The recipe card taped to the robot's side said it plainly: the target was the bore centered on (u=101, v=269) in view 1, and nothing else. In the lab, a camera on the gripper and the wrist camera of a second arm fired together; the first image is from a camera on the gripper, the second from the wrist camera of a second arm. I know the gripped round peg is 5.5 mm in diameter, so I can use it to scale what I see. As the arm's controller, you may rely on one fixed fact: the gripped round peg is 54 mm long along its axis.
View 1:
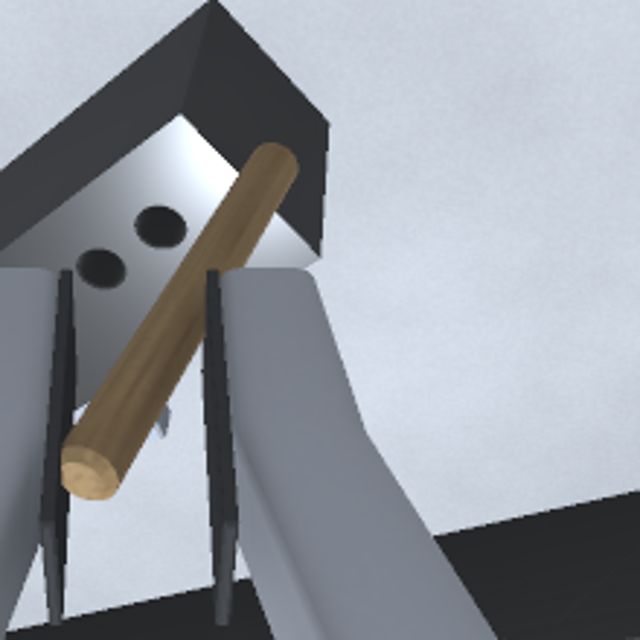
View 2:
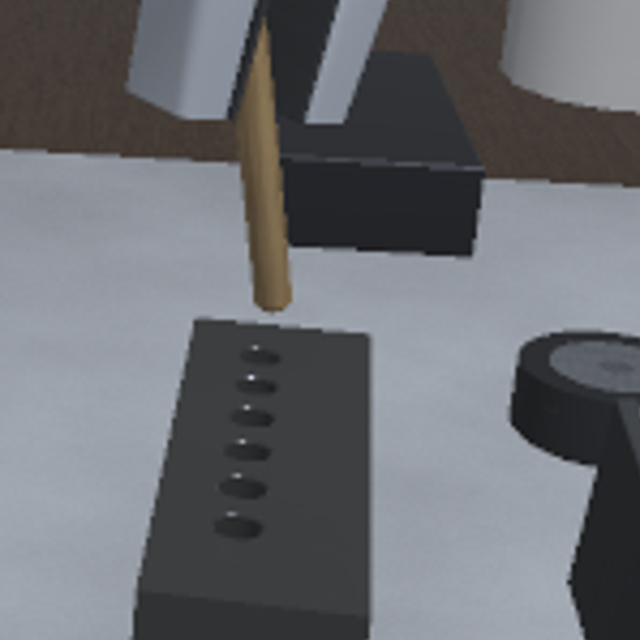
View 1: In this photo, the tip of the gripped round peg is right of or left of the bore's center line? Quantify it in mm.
Right, 17.2 mm
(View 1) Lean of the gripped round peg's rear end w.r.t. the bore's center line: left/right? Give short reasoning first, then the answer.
Tip at (276, 161)
50 mm back along its center line: (100, 449)
If it were straight, that would be at (231, 492)
The difference has a component of 137.2 px left
At about 12.81 px/mm, that's 137.2 / 12.81 = 10.7 mm
Its rear end leans asin(10.7 / 50) = 12° that way, so its tip points right
So: Left
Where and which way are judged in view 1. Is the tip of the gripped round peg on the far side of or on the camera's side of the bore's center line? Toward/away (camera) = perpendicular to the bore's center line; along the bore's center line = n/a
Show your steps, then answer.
View 1: tip at (276, 161), bore at (101, 269)
View 2: tip at (273, 306), bore at (255, 385)
Let g be the gap along the axis, d the offset away from view 1's camera, and s the offset to the right in view 1
s ≈ 17.2 mm
In view 1 it looks -17.6 mm out along the axis: 0.62 g + 0.78 d - 0.08 s = -17.6
In view 2 it looks 11.7 mm out along the axis: 0.92 g - 0.32 d + 0.23 s = 11.7
Solving: g = 0.9 mm, d = -21.5 mm
So: Camera's side
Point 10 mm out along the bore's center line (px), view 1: (85, 319)
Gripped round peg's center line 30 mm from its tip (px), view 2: (254, 115)
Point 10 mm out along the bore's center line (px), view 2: (262, 315)
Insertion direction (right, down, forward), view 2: [-0.04, 0.91, 0.40]
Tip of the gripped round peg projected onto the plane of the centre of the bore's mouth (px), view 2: (273, 312)
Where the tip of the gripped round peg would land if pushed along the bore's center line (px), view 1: (276, 157)
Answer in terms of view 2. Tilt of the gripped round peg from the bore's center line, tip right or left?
Right
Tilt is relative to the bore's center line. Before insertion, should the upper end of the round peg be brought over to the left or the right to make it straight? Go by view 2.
right
